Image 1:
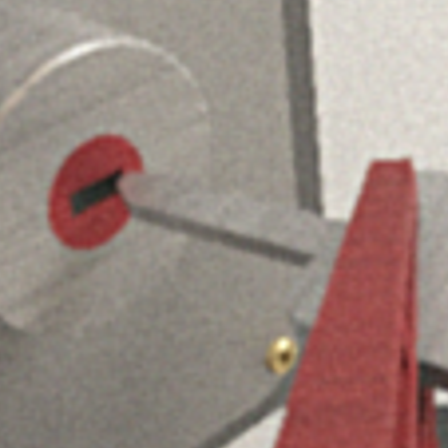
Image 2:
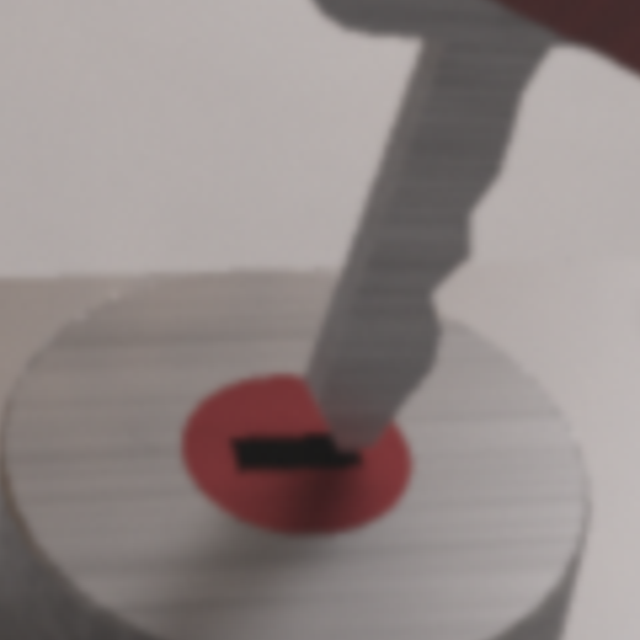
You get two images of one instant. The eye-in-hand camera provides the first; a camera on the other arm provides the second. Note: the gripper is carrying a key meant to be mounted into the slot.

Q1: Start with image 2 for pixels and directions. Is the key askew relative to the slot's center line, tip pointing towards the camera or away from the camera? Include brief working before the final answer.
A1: If it were straight, the key would be seen about 48° from end-on
It's seen about 53° from end-on
Its tail end leans 53 - 48 = 5° away from the camera, so its tip points towards the camera
Answer: towards

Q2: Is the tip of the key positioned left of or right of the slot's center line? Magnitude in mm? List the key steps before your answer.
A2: Tip at [348, 435], slot at [296, 452]
Gap along the axis ≈ 1.2 mm
Pushed straight in, it lands at [345, 452]
Its miss has a component of 48.3 px right
Scale that way ≈ 19.23 px/mm
Offset = 48.3 / 19.23 = 2.5 mm
Answer: right, 2.5 mm

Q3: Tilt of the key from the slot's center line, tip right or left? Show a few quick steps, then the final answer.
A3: Tip at [348, 435]
20 mm back along its center line: [464, 119]
If it were straight, that would be at [402, 121]
The difference has a component of 61.8 px right
At about 20.92 px/mm, that's 61.8 / 20.92 = 3.0 mm
Its tail end leans asin(3.0 / 20) = 9° that way, so its tip points left
Answer: left

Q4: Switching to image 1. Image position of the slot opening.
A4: [96, 192]

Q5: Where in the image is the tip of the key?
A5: [125, 186]

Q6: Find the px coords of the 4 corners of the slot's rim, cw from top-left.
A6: [67, 194], [121, 166], [124, 190], [71, 218]

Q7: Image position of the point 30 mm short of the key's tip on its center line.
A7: [382, 256]

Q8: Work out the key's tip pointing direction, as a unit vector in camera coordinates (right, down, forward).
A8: [-0.89, -0.21, 0.40]

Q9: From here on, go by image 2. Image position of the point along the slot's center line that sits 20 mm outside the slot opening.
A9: [345, 140]

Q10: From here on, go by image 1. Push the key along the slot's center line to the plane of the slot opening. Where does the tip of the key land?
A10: [117, 182]

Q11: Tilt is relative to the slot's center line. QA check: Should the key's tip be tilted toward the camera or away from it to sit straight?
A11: The tip should be tilted 6° away from the camera.

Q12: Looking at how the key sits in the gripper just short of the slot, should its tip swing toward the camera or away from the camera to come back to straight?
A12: Its tip should swing 6° away from the camera.
